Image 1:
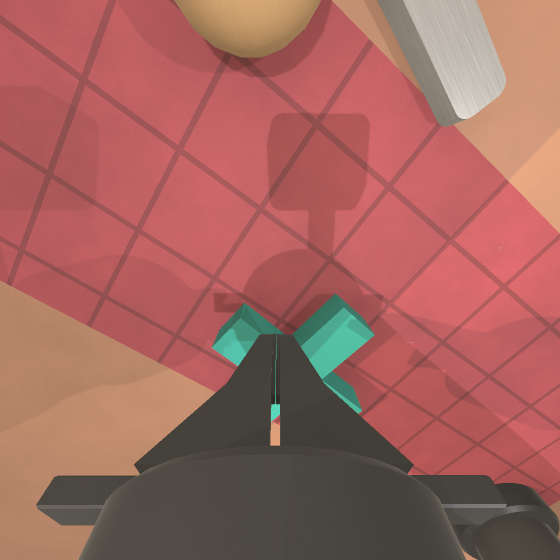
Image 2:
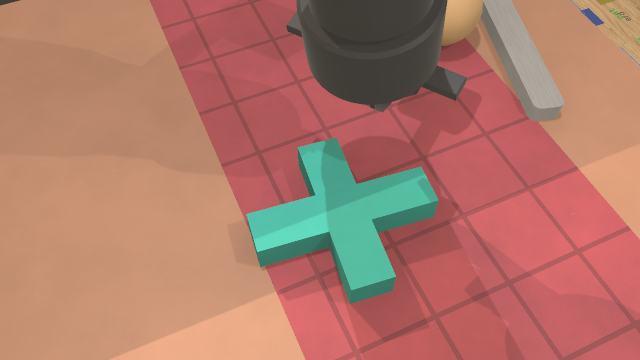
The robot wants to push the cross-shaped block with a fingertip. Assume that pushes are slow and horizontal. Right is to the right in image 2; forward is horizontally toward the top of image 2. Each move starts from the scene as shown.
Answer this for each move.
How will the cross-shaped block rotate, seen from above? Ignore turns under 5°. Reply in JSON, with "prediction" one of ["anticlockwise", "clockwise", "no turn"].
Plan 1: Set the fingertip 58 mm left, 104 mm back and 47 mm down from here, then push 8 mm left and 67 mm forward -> {"prediction": "clockwise"}
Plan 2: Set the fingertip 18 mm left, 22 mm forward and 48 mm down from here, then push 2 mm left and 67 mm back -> {"prediction": "anticlockwise"}
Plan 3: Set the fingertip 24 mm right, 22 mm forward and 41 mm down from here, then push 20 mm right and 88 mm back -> {"prediction": "clockwise"}
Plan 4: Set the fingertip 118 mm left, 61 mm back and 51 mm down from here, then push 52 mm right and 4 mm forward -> {"prediction": "no turn"}
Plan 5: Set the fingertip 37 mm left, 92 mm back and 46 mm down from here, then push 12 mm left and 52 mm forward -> {"prediction": "clockwise"}
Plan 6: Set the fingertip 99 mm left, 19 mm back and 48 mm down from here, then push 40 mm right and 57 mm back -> {"prediction": "anticlockwise"}
